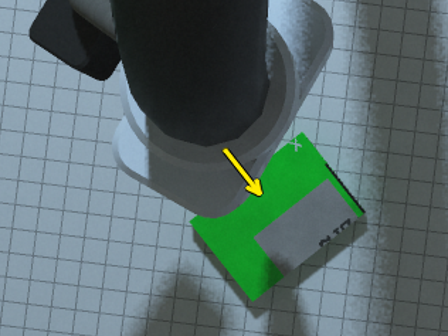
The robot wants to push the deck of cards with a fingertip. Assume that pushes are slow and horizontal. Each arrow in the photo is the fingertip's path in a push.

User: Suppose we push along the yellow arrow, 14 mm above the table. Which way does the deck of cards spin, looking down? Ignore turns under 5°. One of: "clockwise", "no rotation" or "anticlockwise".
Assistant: no rotation

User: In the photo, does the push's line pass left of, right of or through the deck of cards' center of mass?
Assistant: Through it

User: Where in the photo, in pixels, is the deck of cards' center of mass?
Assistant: [277, 215]

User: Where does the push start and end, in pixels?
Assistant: From [225, 150] to [259, 193]
